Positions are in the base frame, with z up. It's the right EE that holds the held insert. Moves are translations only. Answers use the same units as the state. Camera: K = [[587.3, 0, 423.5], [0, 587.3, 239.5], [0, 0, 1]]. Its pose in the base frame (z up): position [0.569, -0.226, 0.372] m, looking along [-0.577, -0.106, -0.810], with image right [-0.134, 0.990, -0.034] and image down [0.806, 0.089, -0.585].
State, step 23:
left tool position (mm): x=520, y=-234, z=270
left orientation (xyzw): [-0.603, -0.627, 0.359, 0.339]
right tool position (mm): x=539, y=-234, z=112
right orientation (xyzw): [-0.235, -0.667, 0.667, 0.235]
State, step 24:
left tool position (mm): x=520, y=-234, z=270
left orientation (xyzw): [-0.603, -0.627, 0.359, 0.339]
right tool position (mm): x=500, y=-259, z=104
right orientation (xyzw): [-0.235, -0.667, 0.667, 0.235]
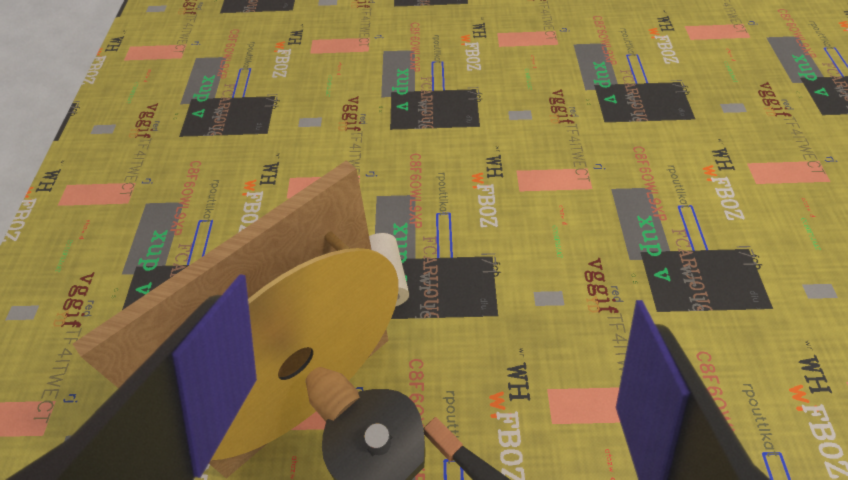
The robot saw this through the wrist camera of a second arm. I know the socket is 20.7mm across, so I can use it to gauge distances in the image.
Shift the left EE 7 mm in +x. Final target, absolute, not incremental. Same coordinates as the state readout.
x=527, y=-234, z=270

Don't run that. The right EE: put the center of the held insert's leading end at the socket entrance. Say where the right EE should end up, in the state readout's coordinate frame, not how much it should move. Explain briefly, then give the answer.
Now at x=500, y=-259, z=104
Move by x=-4, y=-10, z=2
x: 500 - 4 = 496
y: -259 - 10 = -269
z: 104 + 2 = 106
Final answer: x=496, y=-269, z=106

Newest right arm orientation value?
[-0.235, -0.667, 0.667, 0.235]
